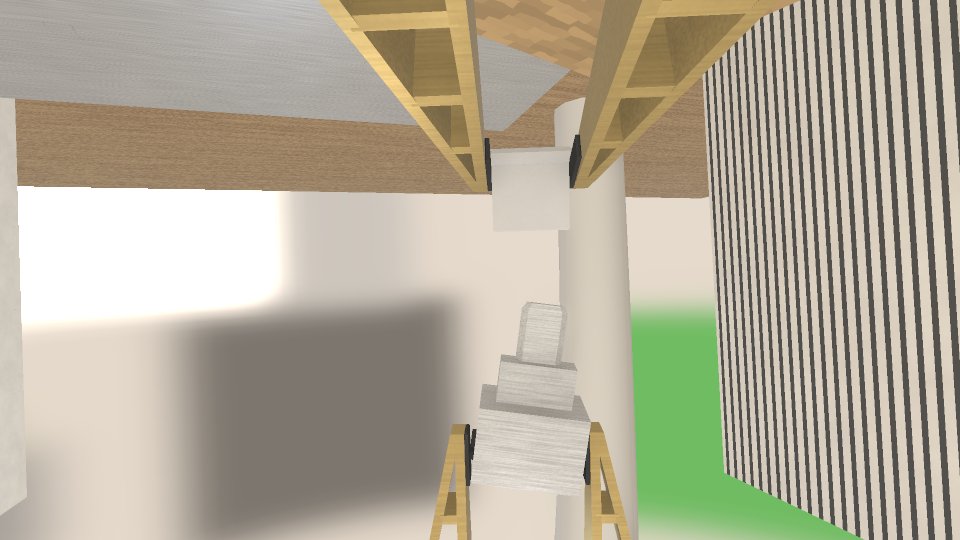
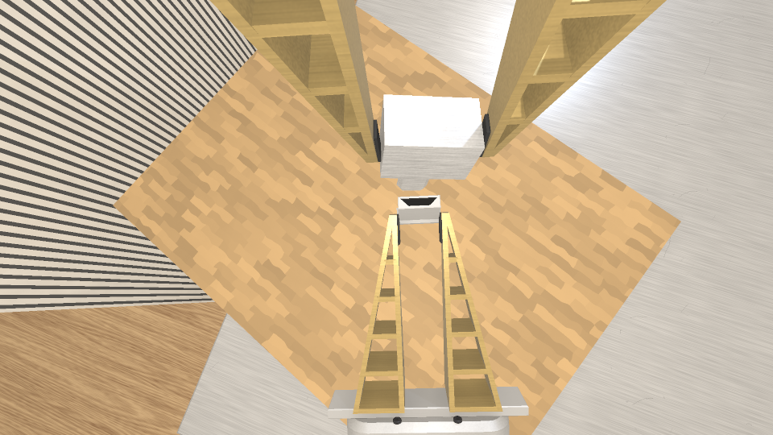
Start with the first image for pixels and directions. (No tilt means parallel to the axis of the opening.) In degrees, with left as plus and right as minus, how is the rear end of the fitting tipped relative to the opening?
+8°

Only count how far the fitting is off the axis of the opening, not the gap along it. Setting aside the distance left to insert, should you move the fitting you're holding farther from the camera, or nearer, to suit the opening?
Farther

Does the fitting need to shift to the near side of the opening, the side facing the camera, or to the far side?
far

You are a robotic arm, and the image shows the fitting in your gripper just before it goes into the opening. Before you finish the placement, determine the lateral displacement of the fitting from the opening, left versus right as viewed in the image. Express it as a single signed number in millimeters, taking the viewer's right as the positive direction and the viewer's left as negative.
+4.2 mm

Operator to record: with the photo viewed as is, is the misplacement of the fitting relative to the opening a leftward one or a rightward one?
Rightward
